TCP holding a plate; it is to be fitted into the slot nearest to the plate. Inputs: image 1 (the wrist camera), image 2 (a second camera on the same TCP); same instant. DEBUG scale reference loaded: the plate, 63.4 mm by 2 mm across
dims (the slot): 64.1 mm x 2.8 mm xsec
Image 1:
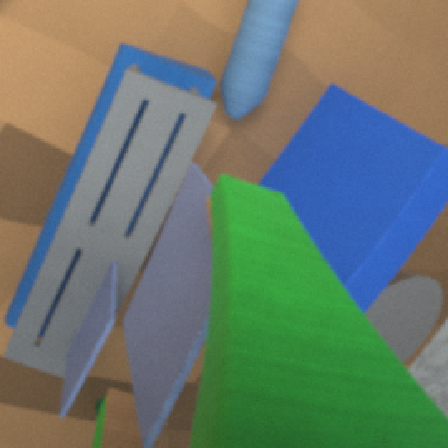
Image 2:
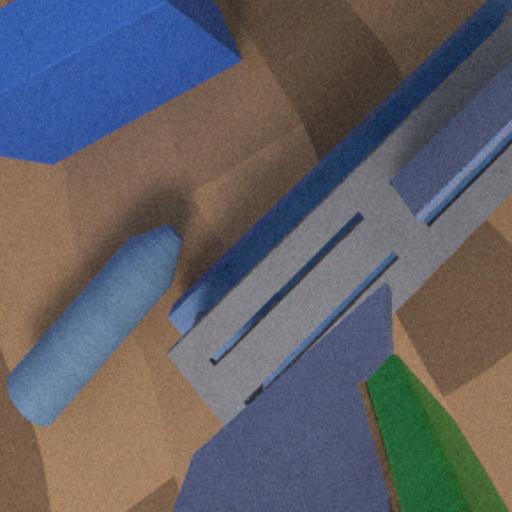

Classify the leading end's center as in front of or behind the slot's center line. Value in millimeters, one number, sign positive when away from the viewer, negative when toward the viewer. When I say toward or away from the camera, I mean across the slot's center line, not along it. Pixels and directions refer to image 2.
0.2
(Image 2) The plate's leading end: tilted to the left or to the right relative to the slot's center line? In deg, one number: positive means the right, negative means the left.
8
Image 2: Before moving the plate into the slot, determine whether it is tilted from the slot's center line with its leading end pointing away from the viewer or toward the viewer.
toward
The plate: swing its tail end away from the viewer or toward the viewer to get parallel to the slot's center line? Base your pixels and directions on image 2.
toward
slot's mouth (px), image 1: (154, 178)
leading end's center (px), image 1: (158, 245)
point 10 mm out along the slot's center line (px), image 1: (154, 188)
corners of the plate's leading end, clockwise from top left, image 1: (189, 163), (195, 165), (129, 320), (123, 318)
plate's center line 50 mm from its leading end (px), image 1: (180, 308)
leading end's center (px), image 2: (291, 371)
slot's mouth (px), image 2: (288, 287)
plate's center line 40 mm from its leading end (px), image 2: (266, 496)
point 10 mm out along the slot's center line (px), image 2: (288, 299)
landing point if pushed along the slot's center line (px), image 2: (288, 288)
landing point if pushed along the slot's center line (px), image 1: (153, 178)
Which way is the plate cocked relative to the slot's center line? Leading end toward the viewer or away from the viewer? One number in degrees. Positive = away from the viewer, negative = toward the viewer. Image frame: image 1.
9
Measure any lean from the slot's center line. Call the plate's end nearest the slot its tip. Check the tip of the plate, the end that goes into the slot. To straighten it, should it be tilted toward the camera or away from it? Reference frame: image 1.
Toward the camera
